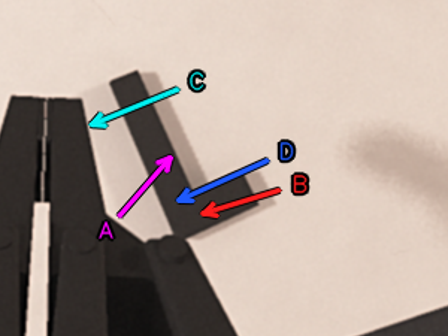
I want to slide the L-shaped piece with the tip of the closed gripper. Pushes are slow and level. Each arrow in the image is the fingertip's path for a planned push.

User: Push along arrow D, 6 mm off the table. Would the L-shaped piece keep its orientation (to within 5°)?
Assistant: No.
